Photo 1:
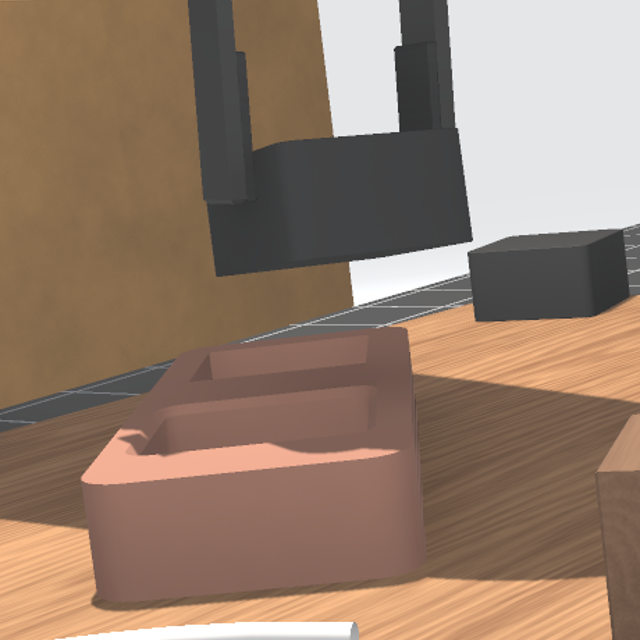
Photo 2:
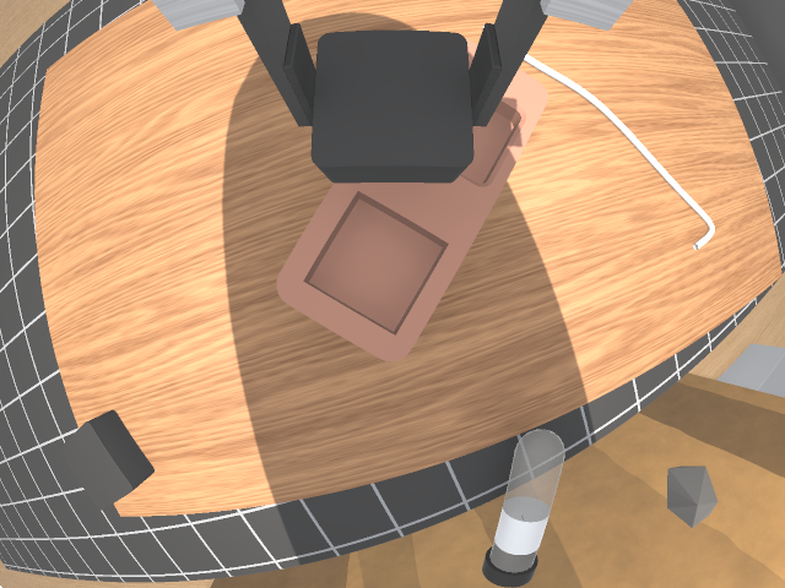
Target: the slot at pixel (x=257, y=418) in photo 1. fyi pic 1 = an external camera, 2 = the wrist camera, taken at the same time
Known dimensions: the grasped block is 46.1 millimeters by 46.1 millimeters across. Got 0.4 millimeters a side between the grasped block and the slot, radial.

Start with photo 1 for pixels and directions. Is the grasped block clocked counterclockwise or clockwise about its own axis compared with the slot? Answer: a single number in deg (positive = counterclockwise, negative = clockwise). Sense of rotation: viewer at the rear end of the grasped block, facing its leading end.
31
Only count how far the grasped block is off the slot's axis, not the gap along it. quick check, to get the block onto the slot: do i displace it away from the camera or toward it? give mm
toward the camera, 30.5 mm
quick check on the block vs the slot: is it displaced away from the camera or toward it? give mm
away from the camera, 30.5 mm
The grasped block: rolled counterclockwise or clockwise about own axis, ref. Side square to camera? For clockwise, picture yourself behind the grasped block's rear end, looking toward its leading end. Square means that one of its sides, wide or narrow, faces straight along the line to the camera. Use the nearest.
counterclockwise
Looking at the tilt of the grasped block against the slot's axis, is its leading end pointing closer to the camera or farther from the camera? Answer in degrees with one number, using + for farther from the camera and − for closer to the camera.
-8
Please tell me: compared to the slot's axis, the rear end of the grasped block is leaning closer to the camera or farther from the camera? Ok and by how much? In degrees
8° farther
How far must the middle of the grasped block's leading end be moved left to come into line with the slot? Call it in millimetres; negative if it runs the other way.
22.6
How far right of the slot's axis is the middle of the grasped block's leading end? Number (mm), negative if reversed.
22.6
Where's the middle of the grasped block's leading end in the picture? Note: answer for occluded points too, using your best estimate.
(341, 259)
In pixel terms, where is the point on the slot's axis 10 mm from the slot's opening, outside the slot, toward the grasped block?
(251, 372)
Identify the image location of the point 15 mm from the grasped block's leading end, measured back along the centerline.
(332, 195)
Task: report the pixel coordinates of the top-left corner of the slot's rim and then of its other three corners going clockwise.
(165, 407), (369, 386), (365, 430), (131, 454)
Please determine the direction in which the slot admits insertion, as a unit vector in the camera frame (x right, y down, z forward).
[0.13, 0.99, 0.10]
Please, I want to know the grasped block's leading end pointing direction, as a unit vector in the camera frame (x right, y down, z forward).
[0.13, 0.99, -0.03]
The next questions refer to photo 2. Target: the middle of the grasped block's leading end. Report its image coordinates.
(392, 121)
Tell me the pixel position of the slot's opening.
(463, 120)
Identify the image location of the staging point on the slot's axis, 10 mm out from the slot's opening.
(468, 110)
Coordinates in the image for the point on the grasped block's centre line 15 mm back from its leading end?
(392, 105)
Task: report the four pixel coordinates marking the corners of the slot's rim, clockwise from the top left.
(441, 64), (525, 113), (485, 186), (392, 132)
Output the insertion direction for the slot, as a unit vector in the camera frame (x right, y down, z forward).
[-0.05, -0.01, 1.00]
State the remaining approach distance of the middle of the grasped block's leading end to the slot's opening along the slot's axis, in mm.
28.4 mm
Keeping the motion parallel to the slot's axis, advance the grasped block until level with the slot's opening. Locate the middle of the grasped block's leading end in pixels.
(389, 151)
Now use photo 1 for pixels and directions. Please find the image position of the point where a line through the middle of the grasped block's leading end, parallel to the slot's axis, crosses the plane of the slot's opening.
(355, 380)
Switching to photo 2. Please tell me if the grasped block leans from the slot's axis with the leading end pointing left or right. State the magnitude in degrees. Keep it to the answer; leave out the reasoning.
1° right
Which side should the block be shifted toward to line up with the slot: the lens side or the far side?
the far side
